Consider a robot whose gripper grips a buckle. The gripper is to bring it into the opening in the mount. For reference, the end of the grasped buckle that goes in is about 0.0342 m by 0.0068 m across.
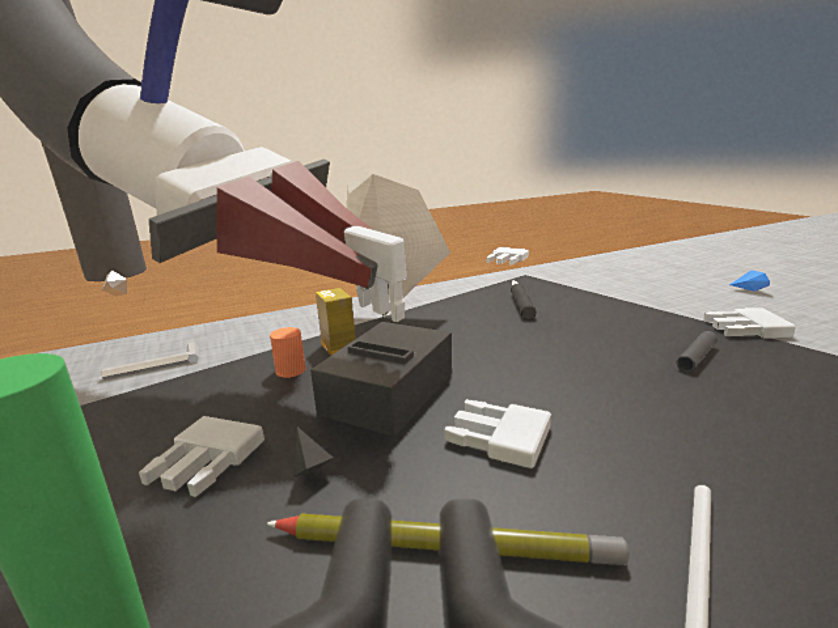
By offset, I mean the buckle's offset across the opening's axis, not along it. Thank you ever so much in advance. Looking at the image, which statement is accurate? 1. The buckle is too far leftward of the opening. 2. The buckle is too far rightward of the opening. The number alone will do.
2
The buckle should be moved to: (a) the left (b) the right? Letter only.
a
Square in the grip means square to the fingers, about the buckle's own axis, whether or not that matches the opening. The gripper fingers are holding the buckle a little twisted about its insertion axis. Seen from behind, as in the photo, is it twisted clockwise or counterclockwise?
Clockwise
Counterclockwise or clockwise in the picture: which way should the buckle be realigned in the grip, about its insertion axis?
counterclockwise
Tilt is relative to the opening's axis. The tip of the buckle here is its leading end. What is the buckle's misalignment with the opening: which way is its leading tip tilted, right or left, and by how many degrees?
Right, 2 degrees
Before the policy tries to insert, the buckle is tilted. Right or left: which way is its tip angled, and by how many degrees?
Right, 2 degrees
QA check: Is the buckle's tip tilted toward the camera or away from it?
The tip is tilted 7° away from the camera.
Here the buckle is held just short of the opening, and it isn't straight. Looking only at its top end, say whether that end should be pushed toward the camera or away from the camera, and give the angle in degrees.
Away from the camera, 7°
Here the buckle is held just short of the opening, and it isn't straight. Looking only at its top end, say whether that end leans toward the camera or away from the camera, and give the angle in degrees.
Toward the camera, 7°
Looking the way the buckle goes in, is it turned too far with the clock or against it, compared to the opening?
With it
